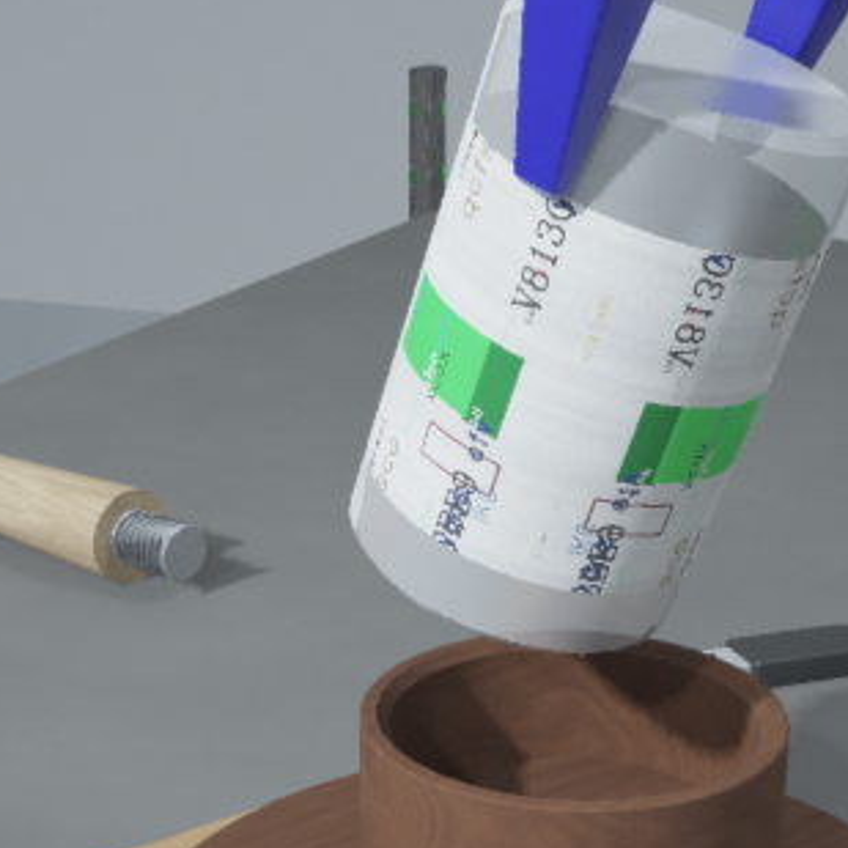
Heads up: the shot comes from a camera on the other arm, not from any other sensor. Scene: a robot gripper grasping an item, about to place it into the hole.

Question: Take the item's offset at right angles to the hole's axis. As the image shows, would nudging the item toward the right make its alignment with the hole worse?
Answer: No

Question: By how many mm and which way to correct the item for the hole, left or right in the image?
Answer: 11.4 mm right

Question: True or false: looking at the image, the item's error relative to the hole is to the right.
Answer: False

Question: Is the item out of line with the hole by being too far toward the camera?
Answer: No

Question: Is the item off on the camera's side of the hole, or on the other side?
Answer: the other side

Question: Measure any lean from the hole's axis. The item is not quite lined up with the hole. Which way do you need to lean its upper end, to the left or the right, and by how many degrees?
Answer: To the left, 17°

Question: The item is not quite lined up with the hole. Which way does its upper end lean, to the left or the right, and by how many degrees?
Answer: To the right, 17°

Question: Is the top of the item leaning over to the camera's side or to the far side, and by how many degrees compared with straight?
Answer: To the camera's side, 11 degrees.
